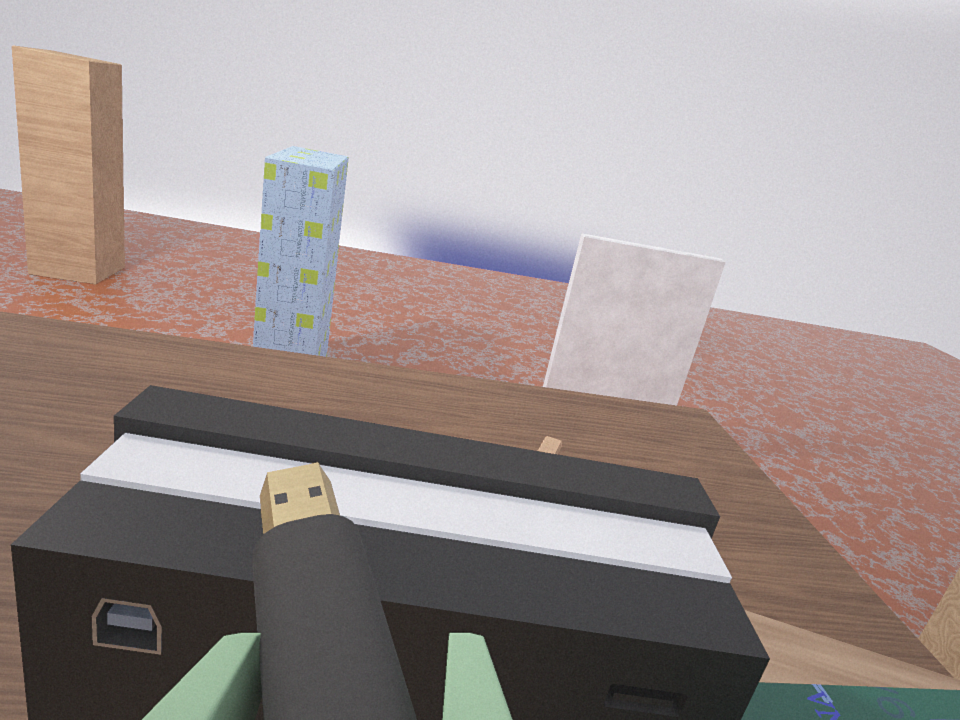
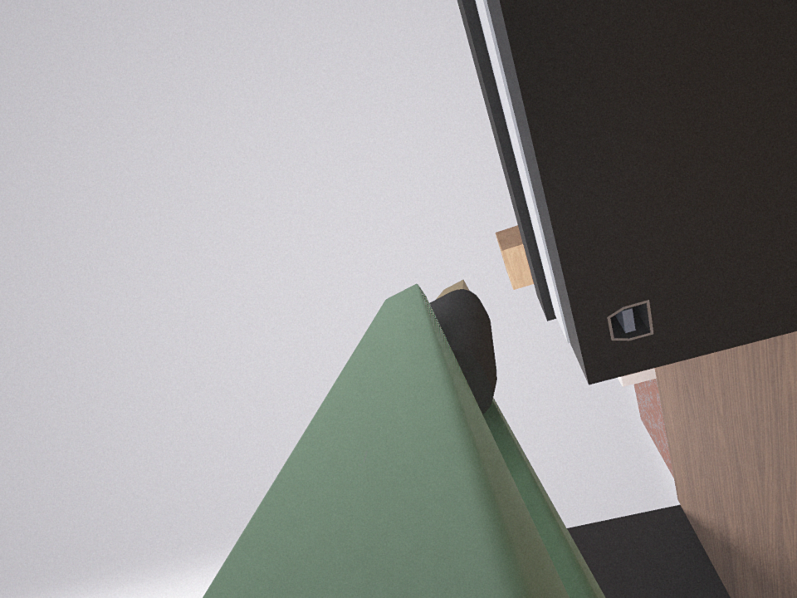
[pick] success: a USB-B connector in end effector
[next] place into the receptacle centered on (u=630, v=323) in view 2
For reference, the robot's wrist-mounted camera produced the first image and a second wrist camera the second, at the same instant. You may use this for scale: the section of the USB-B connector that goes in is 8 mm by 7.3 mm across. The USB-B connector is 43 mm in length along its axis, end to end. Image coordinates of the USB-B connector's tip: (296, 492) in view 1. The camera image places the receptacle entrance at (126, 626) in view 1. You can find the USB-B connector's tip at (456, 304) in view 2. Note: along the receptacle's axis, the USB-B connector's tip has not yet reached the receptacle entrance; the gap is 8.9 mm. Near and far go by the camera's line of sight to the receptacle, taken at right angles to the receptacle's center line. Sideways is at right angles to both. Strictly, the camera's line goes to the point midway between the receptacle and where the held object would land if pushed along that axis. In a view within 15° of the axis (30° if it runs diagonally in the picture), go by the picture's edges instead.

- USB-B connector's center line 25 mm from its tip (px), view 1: (329, 666)
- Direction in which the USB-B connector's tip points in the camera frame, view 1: [-0.35, -0.40, 0.85]
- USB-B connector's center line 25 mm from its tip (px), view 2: (452, 344)
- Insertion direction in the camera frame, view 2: [0.00, -0.55, 0.84]
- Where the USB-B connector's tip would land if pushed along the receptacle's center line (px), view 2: (452, 281)
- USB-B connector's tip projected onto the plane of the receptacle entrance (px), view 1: (314, 453)
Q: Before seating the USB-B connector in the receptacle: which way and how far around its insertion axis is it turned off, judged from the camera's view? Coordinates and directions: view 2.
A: counterclockwise 11°
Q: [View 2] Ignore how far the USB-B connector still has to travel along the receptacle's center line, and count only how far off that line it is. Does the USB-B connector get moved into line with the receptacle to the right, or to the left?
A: right
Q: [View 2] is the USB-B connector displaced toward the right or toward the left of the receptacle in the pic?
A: toward the left
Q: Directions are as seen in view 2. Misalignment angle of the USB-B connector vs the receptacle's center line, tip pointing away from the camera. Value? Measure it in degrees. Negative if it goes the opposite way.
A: 21
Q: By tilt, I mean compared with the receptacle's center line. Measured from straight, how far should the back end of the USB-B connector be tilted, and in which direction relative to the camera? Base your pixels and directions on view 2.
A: 21°, away from the camera
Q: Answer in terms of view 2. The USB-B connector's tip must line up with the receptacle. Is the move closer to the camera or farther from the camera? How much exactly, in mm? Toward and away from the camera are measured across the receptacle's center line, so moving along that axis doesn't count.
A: Farther, 27.8 mm
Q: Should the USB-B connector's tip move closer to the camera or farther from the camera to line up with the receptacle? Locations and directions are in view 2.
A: Farther
